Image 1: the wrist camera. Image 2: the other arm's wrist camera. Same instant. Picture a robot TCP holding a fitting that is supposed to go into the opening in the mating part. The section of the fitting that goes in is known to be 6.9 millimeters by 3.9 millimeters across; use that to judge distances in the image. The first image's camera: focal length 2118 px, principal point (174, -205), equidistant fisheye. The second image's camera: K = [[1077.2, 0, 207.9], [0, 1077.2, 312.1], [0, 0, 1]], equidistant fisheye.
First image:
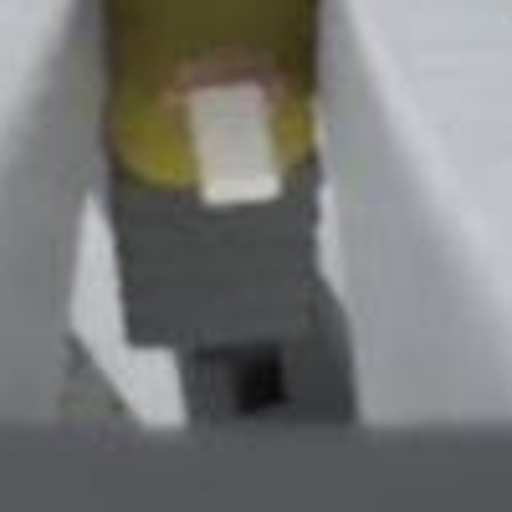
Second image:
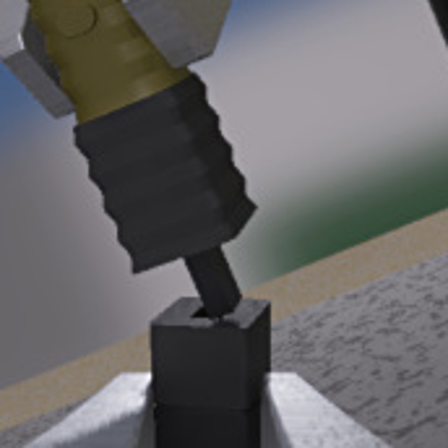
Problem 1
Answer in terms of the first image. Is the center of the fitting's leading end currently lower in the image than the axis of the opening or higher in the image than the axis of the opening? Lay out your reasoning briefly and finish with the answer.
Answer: Tip at (209, 335), opening at (257, 372)
Gap along the axis ≈ 1.7 mm
Pushed straight in, it lands at (215, 342)
Its miss has a component of 37.0 px up in the image
Scale that way ≈ 9.59 px/mm
Offset = 37.0 / 9.59 = 3.9 mm
Answer: higher
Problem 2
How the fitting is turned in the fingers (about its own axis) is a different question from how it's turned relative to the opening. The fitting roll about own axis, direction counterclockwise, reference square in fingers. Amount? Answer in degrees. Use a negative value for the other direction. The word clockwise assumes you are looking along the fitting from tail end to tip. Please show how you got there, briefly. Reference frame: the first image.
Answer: Across its tip, its midline runs from (188, 337) to (230, 333)
Square in the fingers, that would run from (188, 335) to (230, 335)
So it's rolled about 7° counterclockwise
Answer: 7
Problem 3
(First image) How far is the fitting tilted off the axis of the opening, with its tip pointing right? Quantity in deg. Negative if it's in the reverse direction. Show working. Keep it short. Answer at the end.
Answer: Tip at (209, 335)
30 mm back along its center line: (209, 134)
If it were straight, that would be at (91, 194)
The difference has a component of 111.4 px right
At about 11.43 px/mm, that's 111.4 / 11.43 = 9.7 mm
Its tail end leans asin(9.7 / 30) = 19° that way, so its tip points left
Answer: -19
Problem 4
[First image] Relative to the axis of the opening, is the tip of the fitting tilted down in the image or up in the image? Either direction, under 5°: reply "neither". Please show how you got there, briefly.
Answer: Tip at (209, 335)
30 mm back along its center line: (209, 134)
If it were straight, that would be at (91, 194)
The difference has a component of 52.7 px up in the image
At about 10.44 px/mm, that's 52.7 / 10.44 = 5.0 mm
Its tail end leans asin(5.0 / 30) = 10° that way, so its tip points down in the image
Answer: down
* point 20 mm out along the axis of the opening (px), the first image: (185, 286)
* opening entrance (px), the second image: (212, 311)
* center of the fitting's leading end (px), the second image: (226, 308)
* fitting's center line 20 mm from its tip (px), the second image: (174, 189)
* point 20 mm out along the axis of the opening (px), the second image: (208, 185)
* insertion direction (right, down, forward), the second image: [0.03, 0.97, 0.25]
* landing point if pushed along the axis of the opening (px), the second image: (226, 319)
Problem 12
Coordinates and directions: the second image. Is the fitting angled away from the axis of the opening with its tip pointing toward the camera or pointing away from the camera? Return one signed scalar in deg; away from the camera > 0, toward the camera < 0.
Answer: 2
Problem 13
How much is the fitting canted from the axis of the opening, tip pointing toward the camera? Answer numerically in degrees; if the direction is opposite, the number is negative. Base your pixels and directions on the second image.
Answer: -2
